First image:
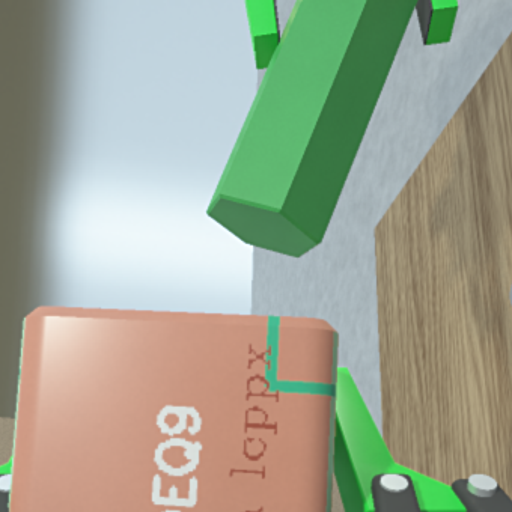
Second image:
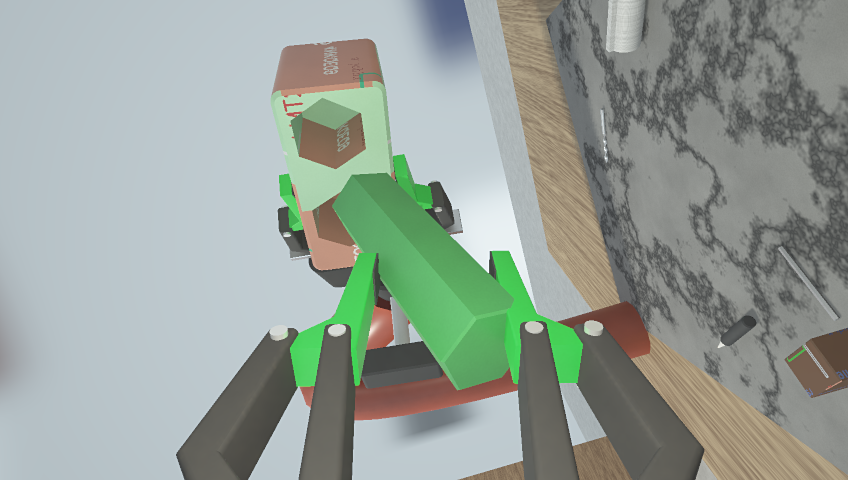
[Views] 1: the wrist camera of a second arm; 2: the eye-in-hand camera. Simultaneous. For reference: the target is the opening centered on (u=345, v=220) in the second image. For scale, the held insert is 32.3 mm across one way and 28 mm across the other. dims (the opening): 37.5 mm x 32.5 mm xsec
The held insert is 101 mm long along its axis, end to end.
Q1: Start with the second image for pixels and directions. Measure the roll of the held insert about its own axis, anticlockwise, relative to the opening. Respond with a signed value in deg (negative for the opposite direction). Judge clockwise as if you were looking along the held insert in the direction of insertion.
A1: 17
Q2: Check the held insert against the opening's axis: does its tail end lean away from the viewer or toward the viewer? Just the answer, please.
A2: Toward
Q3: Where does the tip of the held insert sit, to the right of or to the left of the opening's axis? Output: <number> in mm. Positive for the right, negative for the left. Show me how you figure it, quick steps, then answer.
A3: Tip at (366, 202), opening at (345, 220)
Gap along the axis ≈ 32.9 mm
Pushed straight in, it lands at (362, 164)
Its miss has a component of 20.8 px to the right
Scale that way ≈ 1.94 px/mm
Offset = 20.8 / 1.94 = 10.7 mm
Answer: 10.7
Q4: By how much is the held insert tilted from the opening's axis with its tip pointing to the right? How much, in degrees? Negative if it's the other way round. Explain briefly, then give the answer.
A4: Tip at (366, 202)
50 mm back along its center line: (414, 260)
If it were straight, that would be at (374, 280)
The difference has a component of 41.5 px to the right
At about 2.71 px/mm, that's 41.5 / 2.71 = 15.3 mm
Its tail end leans asin(15.3 / 50) = 18° that way, so its tip points to the left
Answer: -18
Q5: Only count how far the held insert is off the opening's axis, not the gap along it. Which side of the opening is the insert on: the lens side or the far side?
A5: the lens side
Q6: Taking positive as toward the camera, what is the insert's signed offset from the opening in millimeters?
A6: +34.6 mm
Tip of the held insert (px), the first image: (260, 229)
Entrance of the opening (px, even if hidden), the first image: (184, 338)
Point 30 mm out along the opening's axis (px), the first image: (193, 196)
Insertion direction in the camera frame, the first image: [-0.06, 0.99, -0.09]
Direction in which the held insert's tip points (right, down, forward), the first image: [-0.38, 0.91, -0.15]
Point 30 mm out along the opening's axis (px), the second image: (346, 257)
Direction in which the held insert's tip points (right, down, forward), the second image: [-0.45, -0.49, 0.75]
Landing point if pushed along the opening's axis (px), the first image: (253, 358)
